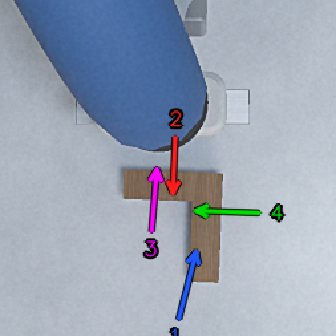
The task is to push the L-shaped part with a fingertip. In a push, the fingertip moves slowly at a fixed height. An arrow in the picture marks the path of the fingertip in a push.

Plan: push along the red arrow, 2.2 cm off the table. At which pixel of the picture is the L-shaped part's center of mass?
(188, 210)

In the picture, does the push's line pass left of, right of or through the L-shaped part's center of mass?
Left of it

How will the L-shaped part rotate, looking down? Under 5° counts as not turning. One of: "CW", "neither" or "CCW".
CCW
